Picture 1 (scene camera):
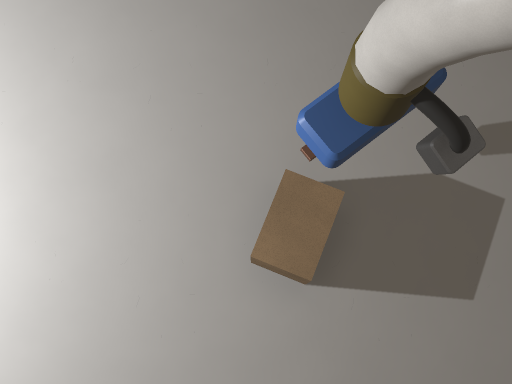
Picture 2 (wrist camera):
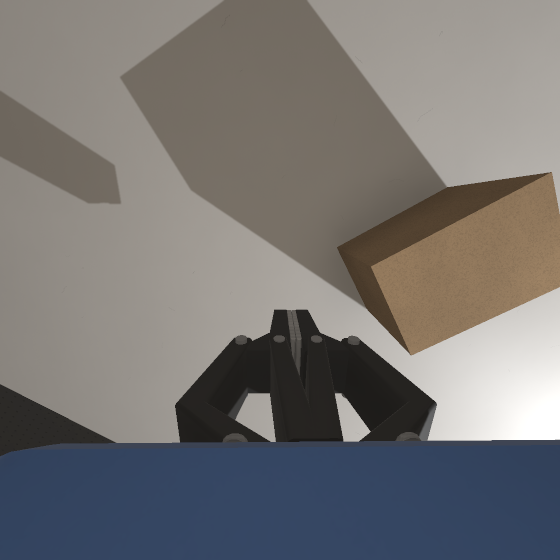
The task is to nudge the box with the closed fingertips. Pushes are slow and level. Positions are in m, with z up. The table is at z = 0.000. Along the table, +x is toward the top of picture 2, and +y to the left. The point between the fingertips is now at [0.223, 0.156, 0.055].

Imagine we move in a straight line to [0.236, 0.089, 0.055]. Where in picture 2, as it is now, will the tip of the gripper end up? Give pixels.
[412, 303]

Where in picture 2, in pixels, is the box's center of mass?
[431, 261]

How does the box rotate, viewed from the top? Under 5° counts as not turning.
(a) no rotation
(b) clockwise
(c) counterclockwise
c
